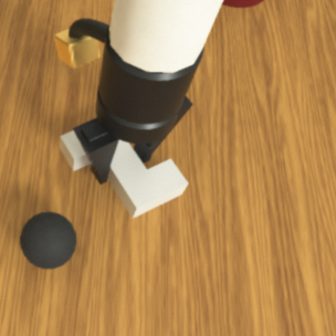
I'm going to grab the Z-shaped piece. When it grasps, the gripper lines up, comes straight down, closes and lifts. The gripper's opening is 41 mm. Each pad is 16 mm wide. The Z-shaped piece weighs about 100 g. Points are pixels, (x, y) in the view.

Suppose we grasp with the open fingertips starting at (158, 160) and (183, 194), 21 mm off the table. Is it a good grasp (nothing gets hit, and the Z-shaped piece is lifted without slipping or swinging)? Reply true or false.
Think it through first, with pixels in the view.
Way in: clear.
The fingers overlap it by 3 mm from their tips.
Width at the pads: 29 mm
Once gripped, the pads press on it head-on.
Weight: about 100 g
Center of mass: (120, 165), 48 mm horizontally from the middle of where it's gripped
The pads can hold that.
Answer: true
